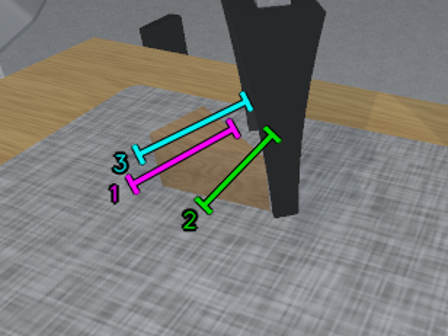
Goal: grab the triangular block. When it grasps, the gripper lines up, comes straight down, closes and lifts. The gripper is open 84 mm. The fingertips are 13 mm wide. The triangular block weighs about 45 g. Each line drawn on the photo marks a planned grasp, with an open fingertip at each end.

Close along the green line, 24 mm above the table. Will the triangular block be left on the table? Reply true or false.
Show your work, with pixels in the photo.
Open fingertips: (203, 205) and (272, 134)
Way in: clear.
The fingers overlap it by 18 mm from their tips.
Width at the pads: 17 mm
Once gripped, the pads press on it about 15° from head-on.
Weight: about 45 g
Center of mass: (209, 157), 28 mm horizontally from the middle of where it's gripped
The pads can hold that.
Answer: false
